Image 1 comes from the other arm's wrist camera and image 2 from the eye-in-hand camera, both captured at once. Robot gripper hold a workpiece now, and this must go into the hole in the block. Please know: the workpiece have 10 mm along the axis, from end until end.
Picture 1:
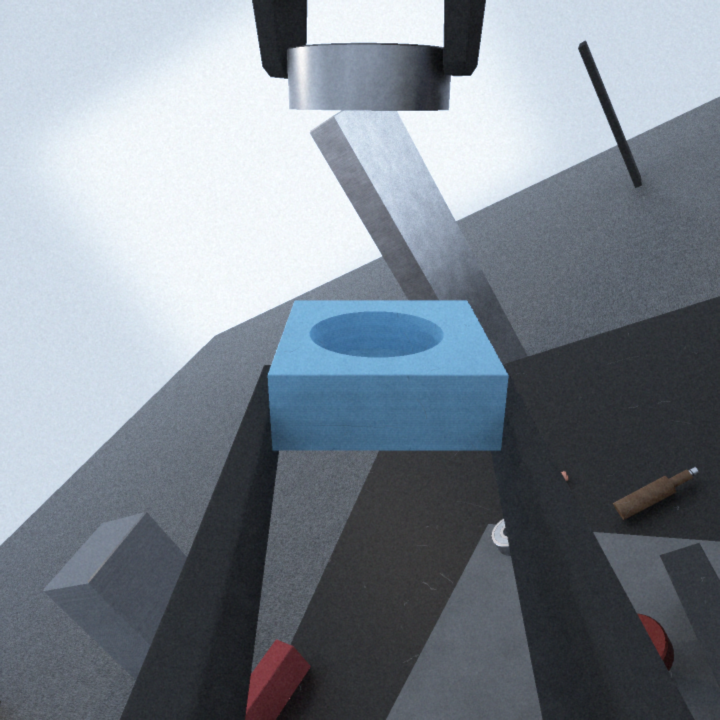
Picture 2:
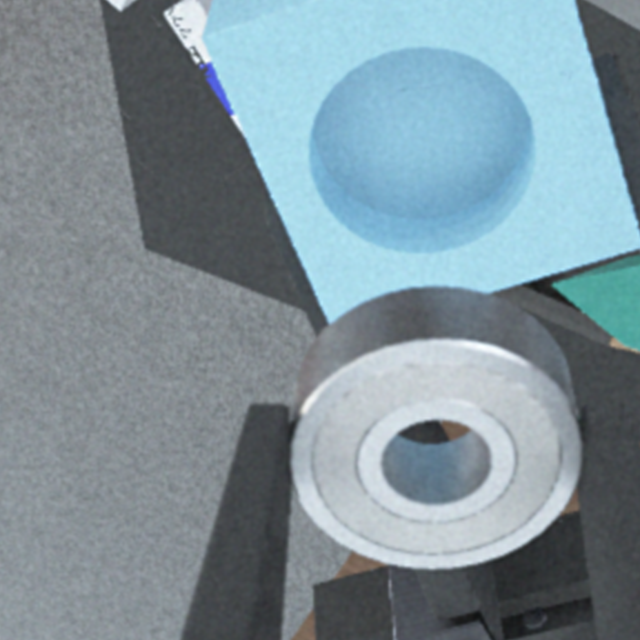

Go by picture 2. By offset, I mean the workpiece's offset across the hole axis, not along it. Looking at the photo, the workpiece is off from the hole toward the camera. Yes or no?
No
